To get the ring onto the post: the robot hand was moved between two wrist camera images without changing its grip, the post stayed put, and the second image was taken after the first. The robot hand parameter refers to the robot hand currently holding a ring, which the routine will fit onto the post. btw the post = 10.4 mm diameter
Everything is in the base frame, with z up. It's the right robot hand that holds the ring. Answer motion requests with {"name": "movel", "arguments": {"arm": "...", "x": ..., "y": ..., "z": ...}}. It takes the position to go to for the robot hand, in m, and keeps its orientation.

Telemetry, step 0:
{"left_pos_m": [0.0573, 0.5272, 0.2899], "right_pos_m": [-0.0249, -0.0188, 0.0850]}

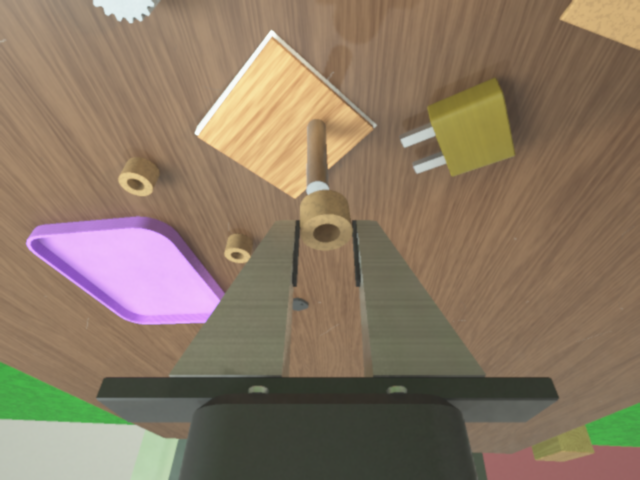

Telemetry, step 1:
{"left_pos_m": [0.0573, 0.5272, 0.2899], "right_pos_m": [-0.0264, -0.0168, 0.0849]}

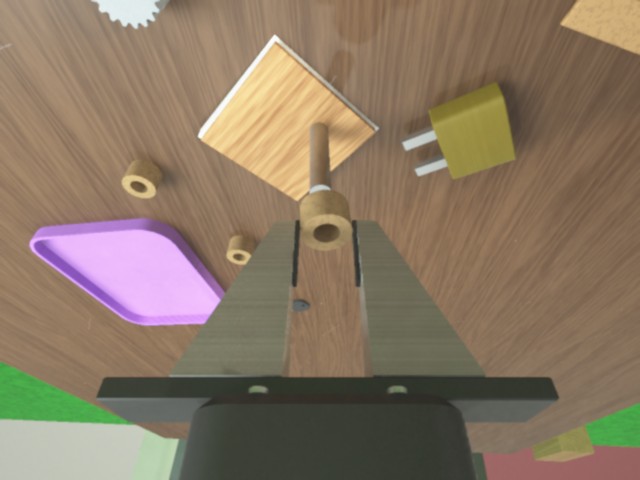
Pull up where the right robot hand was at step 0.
[-0.0249, -0.0188, 0.0850]
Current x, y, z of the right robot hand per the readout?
[-0.0264, -0.0168, 0.0849]
